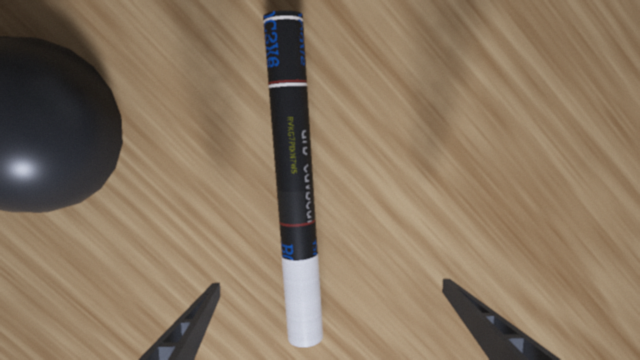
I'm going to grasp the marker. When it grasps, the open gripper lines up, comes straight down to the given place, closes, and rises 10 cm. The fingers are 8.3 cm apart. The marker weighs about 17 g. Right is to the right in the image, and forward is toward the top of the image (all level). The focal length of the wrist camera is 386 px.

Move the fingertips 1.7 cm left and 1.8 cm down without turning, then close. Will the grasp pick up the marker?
No.

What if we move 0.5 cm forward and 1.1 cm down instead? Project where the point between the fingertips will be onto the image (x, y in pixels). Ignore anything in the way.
(330, 263)

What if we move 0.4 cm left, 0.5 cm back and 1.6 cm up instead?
(325, 322)

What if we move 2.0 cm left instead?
(279, 288)

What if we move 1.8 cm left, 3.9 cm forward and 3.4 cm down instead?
(285, 171)
